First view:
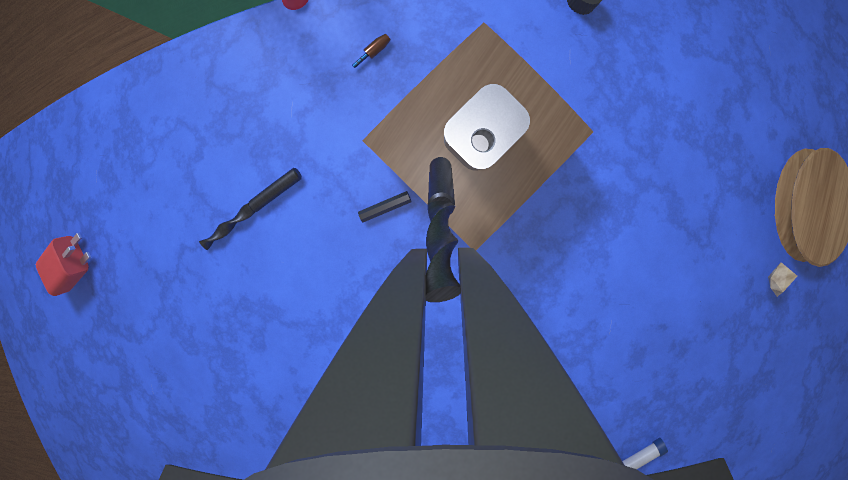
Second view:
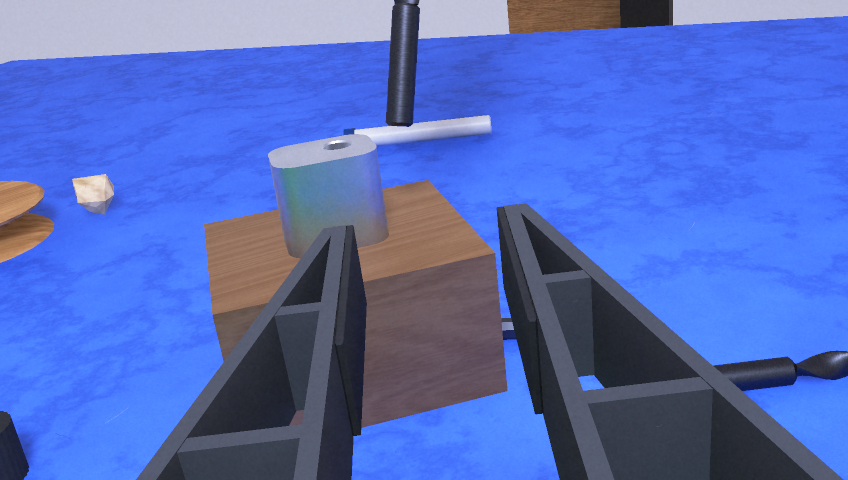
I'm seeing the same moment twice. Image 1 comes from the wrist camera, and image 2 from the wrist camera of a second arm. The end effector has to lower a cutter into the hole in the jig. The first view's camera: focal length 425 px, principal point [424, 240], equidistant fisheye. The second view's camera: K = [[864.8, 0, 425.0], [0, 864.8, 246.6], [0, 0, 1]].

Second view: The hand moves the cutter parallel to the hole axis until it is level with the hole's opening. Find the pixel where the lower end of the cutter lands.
[400, 137]
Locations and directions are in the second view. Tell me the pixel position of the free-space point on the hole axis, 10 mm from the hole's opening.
[333, 120]
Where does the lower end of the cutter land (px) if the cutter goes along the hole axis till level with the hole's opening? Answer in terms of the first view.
[440, 166]
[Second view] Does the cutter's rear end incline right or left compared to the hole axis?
right
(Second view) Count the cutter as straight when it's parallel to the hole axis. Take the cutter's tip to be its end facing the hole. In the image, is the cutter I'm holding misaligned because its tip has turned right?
No
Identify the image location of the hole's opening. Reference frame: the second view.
[337, 144]
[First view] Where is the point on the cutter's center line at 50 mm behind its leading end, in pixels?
[441, 210]
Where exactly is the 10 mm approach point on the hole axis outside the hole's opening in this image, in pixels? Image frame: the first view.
[485, 138]
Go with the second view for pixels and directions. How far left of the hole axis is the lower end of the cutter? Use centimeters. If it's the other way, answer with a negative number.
-2.51
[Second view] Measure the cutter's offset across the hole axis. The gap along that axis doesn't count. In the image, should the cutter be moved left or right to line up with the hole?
Left
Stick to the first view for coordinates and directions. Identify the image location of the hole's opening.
[483, 140]
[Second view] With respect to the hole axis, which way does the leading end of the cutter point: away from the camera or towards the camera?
towards
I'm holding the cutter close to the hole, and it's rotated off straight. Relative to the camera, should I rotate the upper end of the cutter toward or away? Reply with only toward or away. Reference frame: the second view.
toward
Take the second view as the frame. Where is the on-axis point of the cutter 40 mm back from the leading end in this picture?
[405, 21]
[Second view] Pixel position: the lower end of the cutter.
[399, 125]
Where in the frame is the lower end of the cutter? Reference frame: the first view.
[440, 166]
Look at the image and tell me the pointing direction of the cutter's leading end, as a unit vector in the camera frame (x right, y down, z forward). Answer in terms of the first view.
[0.03, -0.49, 0.87]
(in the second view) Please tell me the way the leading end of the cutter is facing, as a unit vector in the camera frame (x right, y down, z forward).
[-0.06, 0.99, 0.09]
